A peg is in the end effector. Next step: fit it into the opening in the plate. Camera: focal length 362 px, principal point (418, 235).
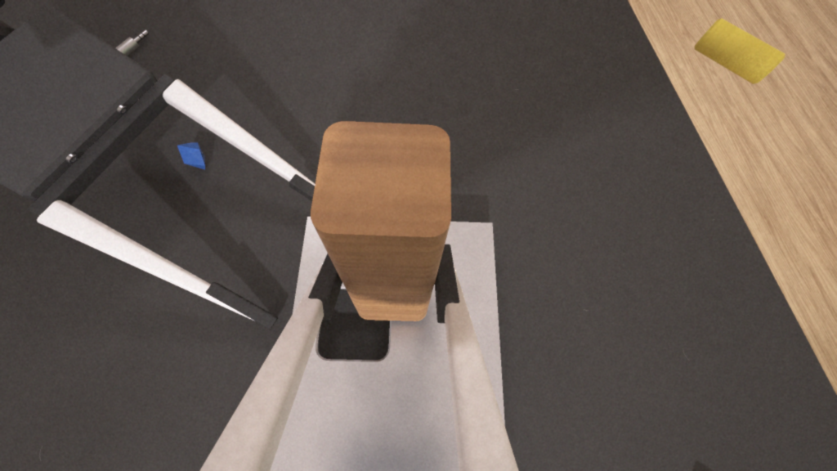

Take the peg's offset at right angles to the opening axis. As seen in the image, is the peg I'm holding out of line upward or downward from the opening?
upward

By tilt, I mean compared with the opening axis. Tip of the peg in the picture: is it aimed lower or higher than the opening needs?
lower

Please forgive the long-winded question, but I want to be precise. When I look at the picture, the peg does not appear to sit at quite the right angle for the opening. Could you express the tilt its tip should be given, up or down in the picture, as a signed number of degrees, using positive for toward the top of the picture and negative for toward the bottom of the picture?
+2°

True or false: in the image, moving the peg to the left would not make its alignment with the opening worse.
True
